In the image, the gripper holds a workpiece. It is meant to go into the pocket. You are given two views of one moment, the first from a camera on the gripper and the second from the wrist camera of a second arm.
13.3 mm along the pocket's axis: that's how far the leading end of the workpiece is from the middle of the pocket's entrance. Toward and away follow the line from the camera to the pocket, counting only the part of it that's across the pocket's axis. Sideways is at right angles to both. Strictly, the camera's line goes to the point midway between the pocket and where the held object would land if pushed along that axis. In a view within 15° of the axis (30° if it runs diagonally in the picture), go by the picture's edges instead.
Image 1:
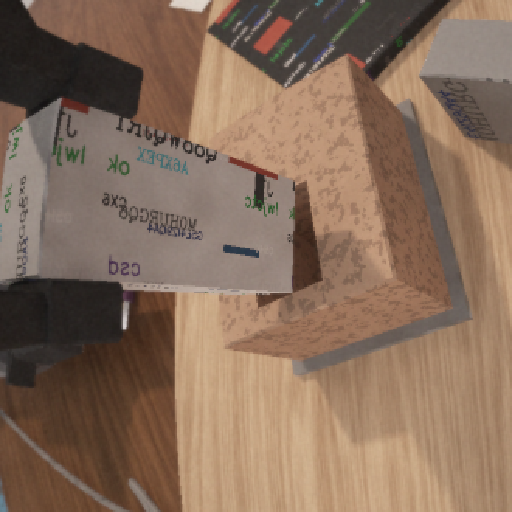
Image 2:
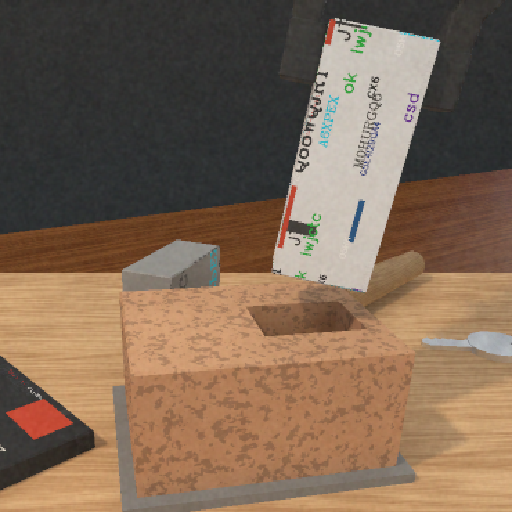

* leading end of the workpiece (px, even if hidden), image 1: x=263, y=239
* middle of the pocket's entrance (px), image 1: x=281, y=243
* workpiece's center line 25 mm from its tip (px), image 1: x=199, y=226
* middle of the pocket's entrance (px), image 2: x=304, y=317
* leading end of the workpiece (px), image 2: x=316, y=274
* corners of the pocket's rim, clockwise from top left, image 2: x=245, y=306, x=338, y=300, x=367, y=329, x=265, y=336
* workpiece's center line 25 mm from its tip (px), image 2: x=336, y=199
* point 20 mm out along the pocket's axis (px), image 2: x=309, y=259
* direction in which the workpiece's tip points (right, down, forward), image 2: [-0.19, 0.91, 0.37]
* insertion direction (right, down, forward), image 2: [-0.02, 0.91, 0.42]
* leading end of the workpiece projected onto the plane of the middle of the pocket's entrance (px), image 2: x=313, y=312
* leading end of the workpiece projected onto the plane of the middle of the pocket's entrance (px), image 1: x=293, y=252

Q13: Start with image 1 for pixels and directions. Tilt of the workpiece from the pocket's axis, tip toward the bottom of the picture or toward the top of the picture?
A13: up

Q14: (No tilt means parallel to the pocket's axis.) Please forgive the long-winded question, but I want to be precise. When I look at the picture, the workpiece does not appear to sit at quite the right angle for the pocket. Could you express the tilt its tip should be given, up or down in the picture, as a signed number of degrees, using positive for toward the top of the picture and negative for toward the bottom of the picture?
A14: -7°

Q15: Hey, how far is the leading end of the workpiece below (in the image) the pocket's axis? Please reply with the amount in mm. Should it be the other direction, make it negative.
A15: 1.0

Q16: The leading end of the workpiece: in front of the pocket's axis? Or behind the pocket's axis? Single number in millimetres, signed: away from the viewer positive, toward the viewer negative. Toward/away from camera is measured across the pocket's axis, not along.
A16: -5.8

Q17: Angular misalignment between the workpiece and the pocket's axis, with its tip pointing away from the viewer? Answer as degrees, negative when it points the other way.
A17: 7

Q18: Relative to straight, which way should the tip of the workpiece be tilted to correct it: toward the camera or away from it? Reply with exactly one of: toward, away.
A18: toward

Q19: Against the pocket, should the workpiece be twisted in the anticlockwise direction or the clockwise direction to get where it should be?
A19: anticlockwise

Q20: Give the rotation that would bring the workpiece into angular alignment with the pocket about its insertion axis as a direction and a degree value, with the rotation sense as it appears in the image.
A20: anticlockwise 18 deg

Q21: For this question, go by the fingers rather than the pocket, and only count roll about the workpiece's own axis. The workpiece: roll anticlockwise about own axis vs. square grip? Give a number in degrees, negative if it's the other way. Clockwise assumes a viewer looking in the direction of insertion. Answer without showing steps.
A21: 0

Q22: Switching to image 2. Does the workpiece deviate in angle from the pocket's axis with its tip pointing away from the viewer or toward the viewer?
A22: toward

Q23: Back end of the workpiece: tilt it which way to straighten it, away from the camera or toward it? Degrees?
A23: Toward the camera, 4°
